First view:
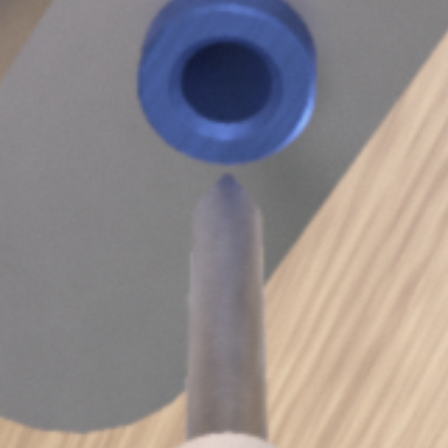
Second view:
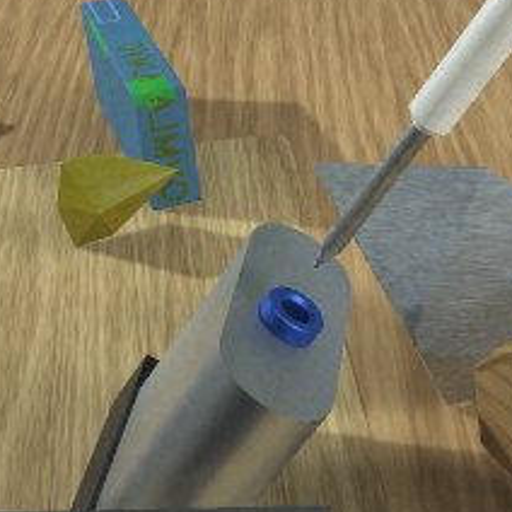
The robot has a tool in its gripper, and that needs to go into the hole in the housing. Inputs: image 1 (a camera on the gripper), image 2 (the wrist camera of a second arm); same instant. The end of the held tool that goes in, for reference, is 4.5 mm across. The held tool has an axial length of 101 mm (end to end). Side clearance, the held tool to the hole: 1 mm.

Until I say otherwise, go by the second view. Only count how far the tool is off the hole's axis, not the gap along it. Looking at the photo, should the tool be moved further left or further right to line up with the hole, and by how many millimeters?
Further right, 2.0 mm
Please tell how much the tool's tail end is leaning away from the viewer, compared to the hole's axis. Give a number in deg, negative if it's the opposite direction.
-5
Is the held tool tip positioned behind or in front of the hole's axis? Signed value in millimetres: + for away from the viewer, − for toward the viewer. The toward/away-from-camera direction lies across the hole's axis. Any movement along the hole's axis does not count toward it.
1.2
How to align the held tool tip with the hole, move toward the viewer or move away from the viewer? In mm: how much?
toward, 1.2 mm
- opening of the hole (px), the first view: [225, 88]
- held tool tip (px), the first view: [227, 177]
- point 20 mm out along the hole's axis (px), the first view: [208, 226]
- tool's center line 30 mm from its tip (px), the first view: [226, 404]
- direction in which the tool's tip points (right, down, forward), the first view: [-0.06, -0.34, 0.94]
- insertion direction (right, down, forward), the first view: [0.00, -0.39, 0.92]
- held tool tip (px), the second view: [315, 267]
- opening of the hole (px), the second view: [297, 308]
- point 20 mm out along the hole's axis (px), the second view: [352, 236]
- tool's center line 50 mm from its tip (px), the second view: [460, 77]
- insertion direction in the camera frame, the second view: [-0.56, 0.71, 0.44]
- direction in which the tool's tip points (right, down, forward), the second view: [-0.54, 0.68, 0.51]
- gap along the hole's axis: 9.1 mm
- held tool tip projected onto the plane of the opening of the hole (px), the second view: [291, 299]
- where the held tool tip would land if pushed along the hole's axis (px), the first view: [234, 117]
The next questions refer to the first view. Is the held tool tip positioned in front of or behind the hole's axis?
behind
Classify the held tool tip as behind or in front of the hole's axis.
behind
